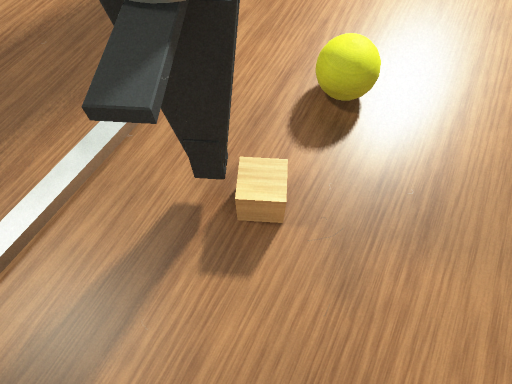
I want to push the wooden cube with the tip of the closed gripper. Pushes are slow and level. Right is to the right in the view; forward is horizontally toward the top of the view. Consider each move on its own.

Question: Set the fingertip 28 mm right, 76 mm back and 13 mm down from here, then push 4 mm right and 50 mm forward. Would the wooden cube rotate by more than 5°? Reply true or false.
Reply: false

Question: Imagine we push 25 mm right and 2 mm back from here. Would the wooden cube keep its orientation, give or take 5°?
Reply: No

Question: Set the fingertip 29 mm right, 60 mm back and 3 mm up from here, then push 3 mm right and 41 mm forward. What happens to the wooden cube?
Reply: It slides along with almost no turn.

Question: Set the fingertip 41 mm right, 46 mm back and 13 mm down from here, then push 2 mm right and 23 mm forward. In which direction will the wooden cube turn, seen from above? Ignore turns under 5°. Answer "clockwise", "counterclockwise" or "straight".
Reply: counterclockwise

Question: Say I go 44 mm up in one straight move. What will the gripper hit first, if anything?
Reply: Nothing

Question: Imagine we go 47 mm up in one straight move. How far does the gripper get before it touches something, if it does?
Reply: All the way

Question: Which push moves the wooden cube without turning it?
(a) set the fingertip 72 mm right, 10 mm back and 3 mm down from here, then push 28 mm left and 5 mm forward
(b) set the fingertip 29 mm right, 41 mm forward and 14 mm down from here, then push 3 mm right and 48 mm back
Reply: (b)

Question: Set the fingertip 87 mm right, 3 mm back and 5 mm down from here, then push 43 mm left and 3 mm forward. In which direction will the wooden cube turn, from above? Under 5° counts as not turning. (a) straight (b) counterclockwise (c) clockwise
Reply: b

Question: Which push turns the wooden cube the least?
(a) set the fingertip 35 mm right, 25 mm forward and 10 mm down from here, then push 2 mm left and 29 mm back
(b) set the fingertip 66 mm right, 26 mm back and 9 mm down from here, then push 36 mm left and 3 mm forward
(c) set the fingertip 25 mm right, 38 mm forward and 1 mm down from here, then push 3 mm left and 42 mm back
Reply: (a)

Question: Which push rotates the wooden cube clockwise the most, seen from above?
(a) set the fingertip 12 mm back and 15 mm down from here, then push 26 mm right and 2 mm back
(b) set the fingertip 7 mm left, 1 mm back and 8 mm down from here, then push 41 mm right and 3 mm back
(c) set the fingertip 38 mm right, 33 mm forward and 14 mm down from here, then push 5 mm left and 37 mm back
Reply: (b)

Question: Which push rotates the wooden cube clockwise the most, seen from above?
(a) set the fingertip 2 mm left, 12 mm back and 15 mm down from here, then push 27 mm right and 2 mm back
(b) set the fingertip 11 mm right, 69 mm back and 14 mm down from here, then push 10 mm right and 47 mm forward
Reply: (b)
